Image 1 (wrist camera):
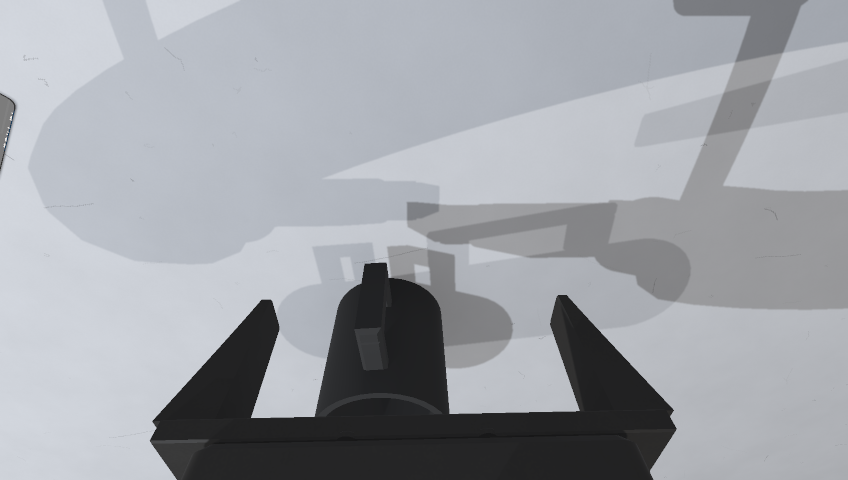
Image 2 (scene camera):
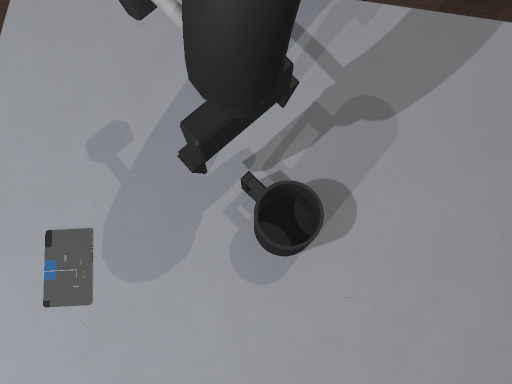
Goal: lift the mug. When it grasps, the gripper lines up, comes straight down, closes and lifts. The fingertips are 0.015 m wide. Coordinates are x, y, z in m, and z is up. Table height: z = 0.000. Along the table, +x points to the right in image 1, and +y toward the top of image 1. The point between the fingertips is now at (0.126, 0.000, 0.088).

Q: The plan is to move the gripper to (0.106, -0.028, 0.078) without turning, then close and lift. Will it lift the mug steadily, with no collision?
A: No.

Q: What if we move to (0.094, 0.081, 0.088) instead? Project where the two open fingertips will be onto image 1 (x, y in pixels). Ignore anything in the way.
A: (73, 77) and (484, 76)

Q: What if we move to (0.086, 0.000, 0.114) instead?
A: (119, 376) and (449, 370)

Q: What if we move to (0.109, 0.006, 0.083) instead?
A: (226, 293) and (504, 289)

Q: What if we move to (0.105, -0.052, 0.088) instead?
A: (251, 400) and (483, 396)
